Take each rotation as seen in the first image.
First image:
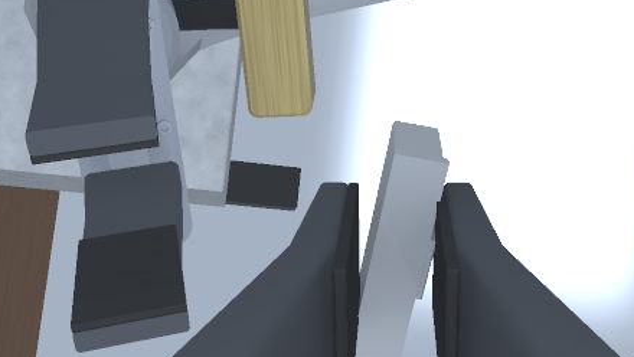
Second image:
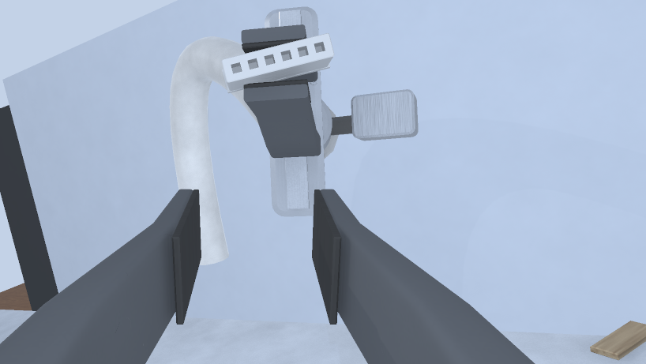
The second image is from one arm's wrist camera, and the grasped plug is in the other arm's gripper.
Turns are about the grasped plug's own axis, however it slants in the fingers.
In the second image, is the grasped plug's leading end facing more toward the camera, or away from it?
toward
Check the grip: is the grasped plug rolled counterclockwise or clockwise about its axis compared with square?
clockwise
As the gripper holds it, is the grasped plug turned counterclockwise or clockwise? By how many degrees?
clockwise, 12°
